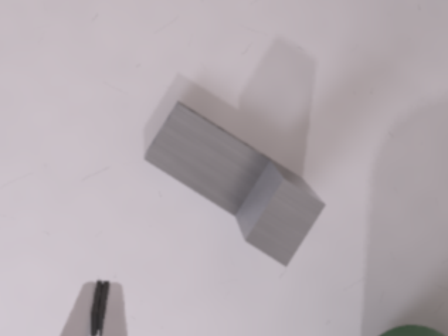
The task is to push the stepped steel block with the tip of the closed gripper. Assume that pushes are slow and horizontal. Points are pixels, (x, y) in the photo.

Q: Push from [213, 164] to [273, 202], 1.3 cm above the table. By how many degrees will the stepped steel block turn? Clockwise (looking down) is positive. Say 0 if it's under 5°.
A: 0
